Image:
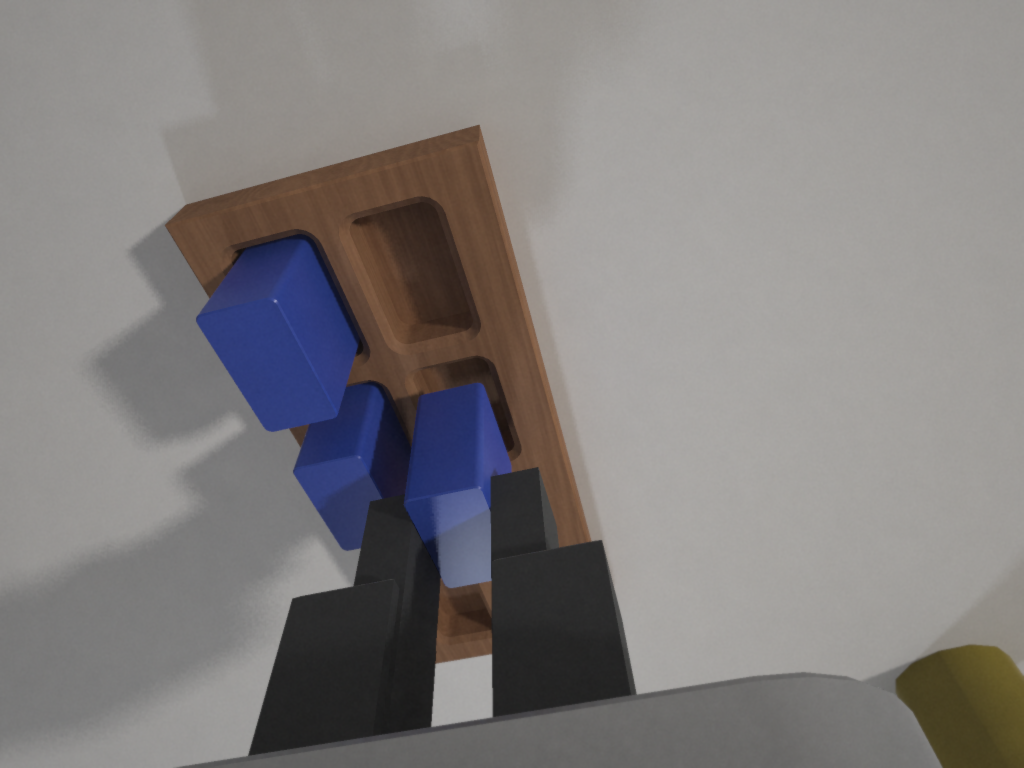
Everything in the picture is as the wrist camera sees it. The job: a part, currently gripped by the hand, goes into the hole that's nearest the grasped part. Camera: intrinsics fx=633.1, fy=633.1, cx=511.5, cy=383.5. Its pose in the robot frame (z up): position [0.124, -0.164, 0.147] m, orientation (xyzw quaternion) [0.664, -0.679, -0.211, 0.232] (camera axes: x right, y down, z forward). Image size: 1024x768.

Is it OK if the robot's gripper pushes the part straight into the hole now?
Yes. It's lined up and straight, so push it straight in.
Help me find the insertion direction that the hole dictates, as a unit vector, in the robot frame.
[0.00, 0.00, -1.00]
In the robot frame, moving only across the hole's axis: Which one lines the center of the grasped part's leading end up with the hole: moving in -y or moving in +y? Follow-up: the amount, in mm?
+y, 0.3 mm
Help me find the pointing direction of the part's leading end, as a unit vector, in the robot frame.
[0.00, 0.00, -1.00]
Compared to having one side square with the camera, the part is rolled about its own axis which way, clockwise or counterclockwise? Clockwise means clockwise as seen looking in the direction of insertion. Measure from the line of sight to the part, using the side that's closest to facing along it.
Counterclockwise
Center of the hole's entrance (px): [465, 418]
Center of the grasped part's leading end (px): [466, 433]
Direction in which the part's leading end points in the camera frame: [-0.03, -0.59, 0.80]
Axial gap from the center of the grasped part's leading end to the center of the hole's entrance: 5.3 mm
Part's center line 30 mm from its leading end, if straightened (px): [463, 518]
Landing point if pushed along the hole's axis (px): [467, 420]
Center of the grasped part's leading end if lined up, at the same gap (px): [465, 430]
